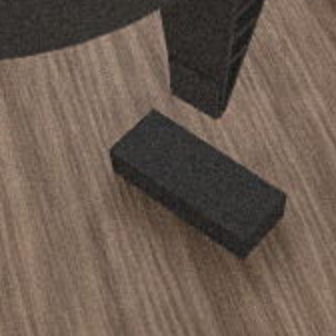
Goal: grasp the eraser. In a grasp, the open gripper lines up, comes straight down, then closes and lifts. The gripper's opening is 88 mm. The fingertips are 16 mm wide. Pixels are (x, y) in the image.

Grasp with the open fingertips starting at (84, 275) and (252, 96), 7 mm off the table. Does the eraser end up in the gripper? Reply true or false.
true
